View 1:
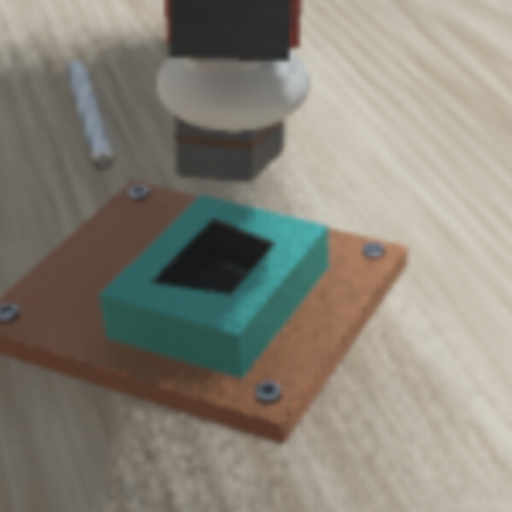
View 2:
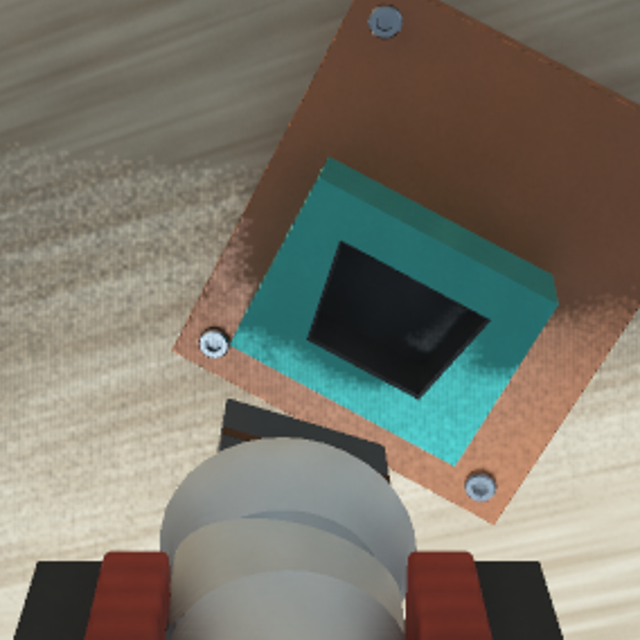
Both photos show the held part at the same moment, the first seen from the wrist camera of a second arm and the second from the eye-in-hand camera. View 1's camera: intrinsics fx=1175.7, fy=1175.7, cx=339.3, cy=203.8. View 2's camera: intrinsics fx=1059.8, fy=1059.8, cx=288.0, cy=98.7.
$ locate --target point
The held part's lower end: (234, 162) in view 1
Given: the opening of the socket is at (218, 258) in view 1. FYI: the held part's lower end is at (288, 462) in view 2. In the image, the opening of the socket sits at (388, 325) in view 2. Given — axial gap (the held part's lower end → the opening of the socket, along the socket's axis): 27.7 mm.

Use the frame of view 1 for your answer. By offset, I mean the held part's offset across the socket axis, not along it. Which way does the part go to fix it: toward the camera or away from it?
Away from the camera, 10.6 mm.
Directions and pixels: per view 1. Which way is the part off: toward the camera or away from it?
Toward the camera, 10.6 mm.
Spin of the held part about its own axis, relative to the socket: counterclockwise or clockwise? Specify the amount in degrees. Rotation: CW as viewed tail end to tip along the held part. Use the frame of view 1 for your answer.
counterclockwise, 7°
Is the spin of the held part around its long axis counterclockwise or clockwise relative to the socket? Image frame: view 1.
counterclockwise
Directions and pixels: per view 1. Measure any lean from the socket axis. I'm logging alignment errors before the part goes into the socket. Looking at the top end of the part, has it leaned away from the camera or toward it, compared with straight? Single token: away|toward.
away
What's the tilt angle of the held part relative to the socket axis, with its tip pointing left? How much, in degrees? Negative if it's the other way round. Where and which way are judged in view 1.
5
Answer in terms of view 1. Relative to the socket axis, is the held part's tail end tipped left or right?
right
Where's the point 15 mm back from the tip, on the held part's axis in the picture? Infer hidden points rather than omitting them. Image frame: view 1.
(234, 81)
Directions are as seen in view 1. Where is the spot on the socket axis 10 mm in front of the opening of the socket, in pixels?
(213, 215)
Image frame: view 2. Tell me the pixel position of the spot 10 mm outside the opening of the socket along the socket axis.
(383, 357)
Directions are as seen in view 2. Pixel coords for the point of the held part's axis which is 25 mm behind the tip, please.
(288, 621)
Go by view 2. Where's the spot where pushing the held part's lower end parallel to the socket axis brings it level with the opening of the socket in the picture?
(319, 356)
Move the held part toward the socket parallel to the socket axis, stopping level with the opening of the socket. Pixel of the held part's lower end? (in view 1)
(245, 288)
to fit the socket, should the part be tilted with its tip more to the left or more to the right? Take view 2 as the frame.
right
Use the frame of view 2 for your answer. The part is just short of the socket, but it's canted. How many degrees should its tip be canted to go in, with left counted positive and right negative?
-10°
